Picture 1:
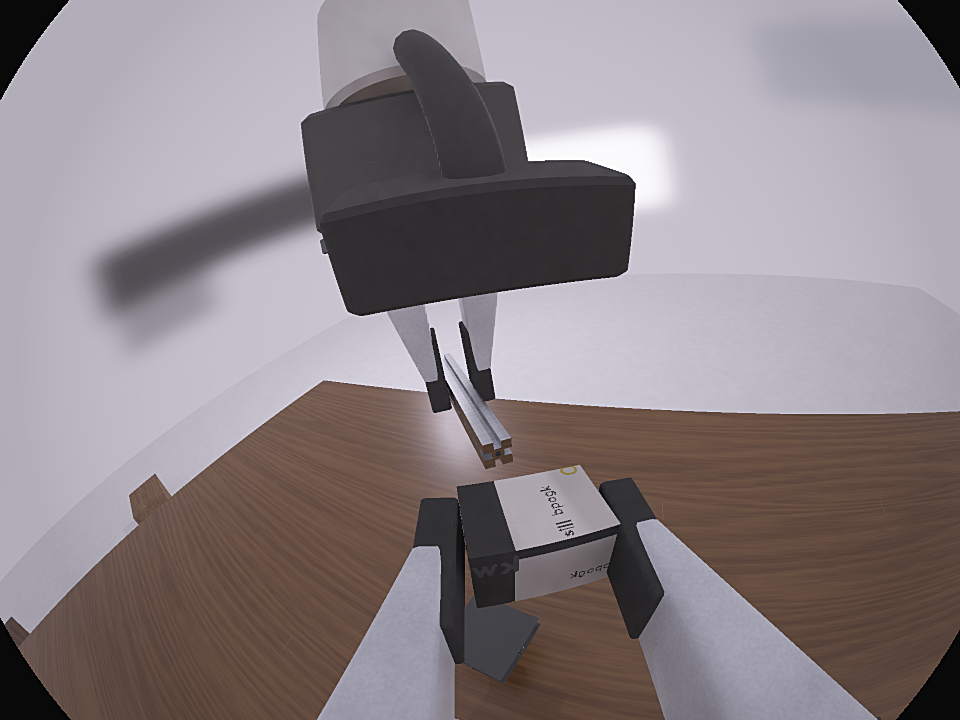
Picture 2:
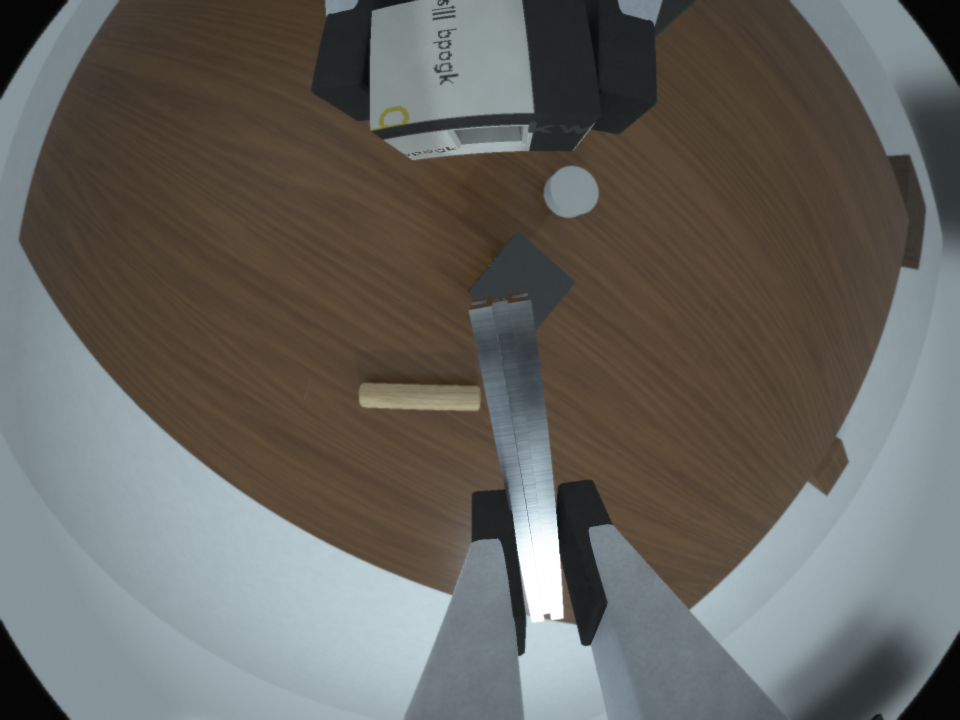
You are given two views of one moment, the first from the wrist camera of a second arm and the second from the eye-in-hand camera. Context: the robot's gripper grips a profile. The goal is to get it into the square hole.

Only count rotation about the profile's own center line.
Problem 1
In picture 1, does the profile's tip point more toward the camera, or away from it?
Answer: toward

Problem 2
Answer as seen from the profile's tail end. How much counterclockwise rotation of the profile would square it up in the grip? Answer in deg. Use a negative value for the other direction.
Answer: -4
